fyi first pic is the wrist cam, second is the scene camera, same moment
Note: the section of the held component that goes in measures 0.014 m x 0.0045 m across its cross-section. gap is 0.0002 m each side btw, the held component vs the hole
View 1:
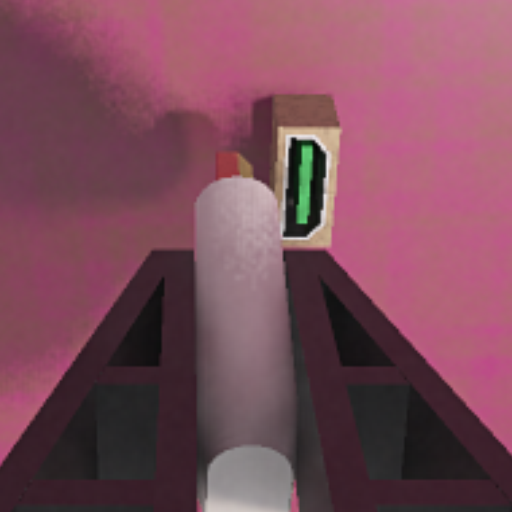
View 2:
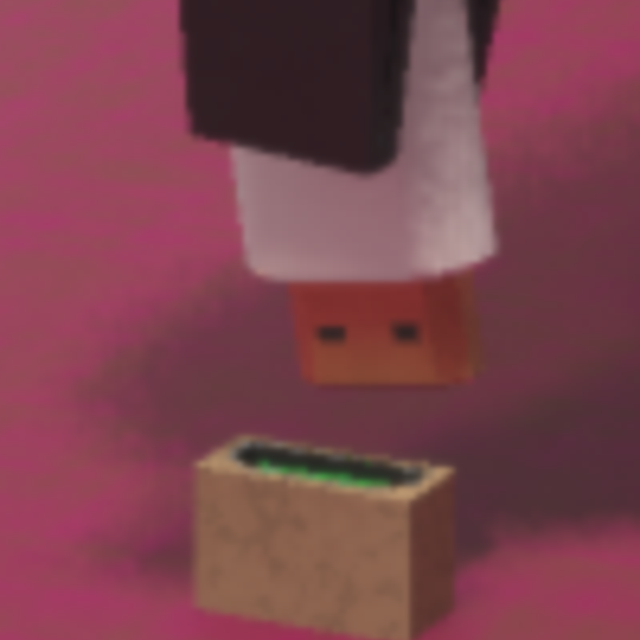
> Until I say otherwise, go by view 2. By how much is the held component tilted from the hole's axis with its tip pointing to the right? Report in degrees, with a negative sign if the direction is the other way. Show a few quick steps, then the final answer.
Tip at (388, 379)
10 mm back along its center line: (370, 251)
If it were straight, that would be at (389, 251)
The difference has a component of 18.5 px to the left
At about 13.52 px/mm, that's 18.5 / 13.52 = 1.4 mm
Its rear end leans asin(1.4 / 10) = 8° that way, so its tip points to the right
Final answer: 8
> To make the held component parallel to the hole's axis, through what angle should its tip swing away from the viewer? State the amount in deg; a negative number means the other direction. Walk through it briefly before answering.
Tip at (388, 379)
10 mm back along its center line: (370, 251)
If it were straight, that would be at (389, 251)
The difference has a component of 1.9 px away from the viewer
At about 3.86 px/mm, that's 1.9 / 3.86 = 0.5 mm
Its rear end leans asin(0.5 / 10) = 3° that way, so its tip points toward the viewer
Final answer: 3
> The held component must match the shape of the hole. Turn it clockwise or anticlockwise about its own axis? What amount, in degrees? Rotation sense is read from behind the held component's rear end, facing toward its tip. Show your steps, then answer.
Across its tip, its midline runs from (304, 379) to (473, 379)
Matched to the hole, that would run from (305, 379) to (473, 380)
So it's rolled about 1° anticlockwise
Final answer: 1° clockwise
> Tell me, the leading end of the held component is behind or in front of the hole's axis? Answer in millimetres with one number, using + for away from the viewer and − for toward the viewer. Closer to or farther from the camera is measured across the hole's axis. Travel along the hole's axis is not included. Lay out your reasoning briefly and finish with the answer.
View 2: tip at (388, 379), hole at (324, 467)
View 1: tip at (233, 197), hole at (305, 188)
Let g be the gap along the axis, d the offset away from view 2's camera, and s the offset to the right in view 2
s ≈ 4.7 mm
In view 2 it looks 6.6 mm out along the axis: 0.94 g + 0.33 d = 6.6
In view 1 it looks -9.2 mm across the axis (right is positive): -0.97 d - 0.23 s = -9.2
Solving: g = 4.1 mm, d = 8.4 mm
Final answer: 8.4
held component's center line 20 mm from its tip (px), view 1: (238, 298)
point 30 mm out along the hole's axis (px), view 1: (325, 312)
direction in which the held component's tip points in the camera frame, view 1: [0.00, -0.63, 0.78]
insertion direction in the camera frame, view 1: [0.01, -0.51, 0.86]
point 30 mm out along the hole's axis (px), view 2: (324, 70)
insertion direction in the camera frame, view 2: [-0.05, 0.92, 0.38]
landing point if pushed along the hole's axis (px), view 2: (388, 431)
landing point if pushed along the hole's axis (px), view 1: (232, 182)
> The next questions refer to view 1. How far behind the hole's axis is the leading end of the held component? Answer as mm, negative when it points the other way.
-2.1
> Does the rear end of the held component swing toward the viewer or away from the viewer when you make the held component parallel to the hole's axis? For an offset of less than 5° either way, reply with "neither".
toward
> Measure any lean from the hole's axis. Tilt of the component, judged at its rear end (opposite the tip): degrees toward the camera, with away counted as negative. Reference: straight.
-8°
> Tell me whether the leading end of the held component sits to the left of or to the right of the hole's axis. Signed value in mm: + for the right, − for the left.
-9.4
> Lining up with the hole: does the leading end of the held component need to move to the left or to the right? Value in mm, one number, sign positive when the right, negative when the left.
9.4
